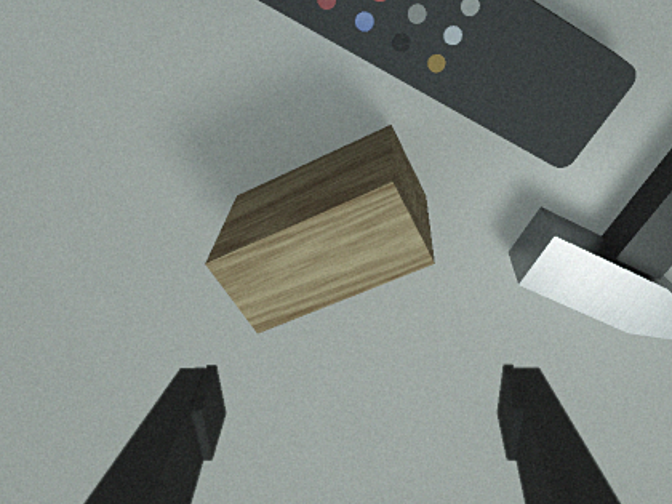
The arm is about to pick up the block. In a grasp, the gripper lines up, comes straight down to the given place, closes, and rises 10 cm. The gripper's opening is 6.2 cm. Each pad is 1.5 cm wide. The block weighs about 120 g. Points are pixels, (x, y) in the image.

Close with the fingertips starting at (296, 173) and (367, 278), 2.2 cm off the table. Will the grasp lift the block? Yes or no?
Yes
